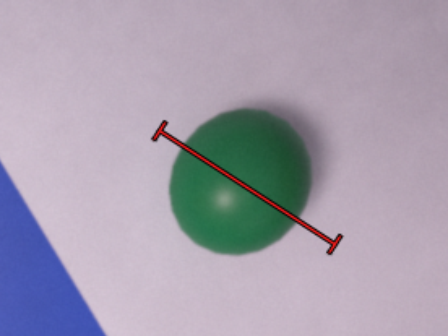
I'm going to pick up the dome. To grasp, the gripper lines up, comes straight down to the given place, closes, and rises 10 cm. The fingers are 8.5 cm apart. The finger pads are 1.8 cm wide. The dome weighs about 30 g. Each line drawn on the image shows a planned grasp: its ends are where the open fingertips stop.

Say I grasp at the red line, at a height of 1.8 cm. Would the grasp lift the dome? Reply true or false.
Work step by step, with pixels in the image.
Open fingertips: (159, 130) and (334, 244)
Way in: clear.
The fingers overlap it by 1.1 cm from their tips.
They meet a corner or a slope.
That's too steep for friction to hold.
Answer: false
